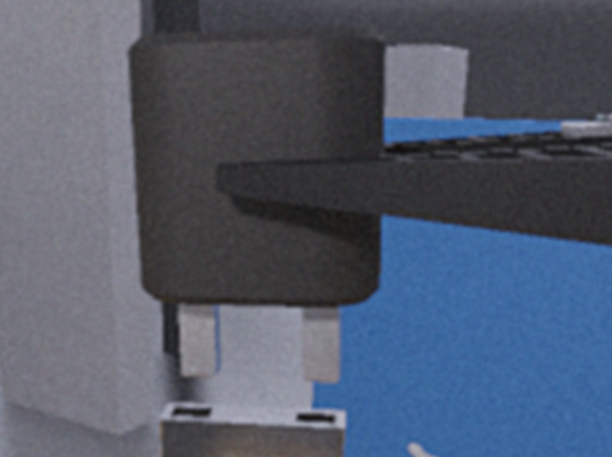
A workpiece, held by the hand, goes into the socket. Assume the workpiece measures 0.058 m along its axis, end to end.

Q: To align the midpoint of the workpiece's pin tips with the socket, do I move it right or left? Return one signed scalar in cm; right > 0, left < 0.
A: -0.1
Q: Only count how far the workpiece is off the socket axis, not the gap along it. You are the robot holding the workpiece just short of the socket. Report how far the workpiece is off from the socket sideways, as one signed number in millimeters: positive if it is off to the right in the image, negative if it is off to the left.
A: +1 mm
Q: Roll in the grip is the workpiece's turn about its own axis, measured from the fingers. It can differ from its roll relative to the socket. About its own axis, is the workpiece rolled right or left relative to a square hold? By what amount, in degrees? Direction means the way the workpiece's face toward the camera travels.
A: left, 5°
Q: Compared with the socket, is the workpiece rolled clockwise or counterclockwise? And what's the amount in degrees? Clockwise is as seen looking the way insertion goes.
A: clockwise, 5°
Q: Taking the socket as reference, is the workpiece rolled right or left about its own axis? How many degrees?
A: left, 5°
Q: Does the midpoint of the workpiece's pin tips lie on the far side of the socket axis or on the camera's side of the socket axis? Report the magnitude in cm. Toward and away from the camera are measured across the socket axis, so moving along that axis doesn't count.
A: far side, 0.5 cm
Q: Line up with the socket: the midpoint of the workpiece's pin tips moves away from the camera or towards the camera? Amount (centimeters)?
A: towards, 0.5 cm
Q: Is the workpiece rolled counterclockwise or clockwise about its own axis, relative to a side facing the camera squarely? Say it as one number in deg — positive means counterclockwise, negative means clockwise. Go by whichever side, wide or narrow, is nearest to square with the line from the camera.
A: -11
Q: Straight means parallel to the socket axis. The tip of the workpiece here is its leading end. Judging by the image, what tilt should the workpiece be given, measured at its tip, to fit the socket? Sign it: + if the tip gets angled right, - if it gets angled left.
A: -2°
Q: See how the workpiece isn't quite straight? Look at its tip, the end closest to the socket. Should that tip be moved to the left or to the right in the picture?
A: Left
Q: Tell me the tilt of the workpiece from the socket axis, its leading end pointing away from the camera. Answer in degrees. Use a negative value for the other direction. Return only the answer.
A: -1
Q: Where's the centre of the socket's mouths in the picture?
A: (253, 414)
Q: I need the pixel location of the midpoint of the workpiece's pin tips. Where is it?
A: (261, 376)
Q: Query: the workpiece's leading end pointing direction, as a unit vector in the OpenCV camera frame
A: [0.02, 0.96, 0.27]
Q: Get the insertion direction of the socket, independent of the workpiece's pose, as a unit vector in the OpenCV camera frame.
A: [-0.01, 0.96, 0.29]
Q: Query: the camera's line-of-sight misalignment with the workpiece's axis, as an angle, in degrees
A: 72°
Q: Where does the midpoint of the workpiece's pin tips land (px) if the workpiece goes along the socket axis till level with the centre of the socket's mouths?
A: (260, 404)
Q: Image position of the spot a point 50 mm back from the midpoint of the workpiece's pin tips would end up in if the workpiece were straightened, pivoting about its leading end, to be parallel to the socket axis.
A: (264, 85)
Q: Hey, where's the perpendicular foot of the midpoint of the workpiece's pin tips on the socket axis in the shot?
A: (253, 386)
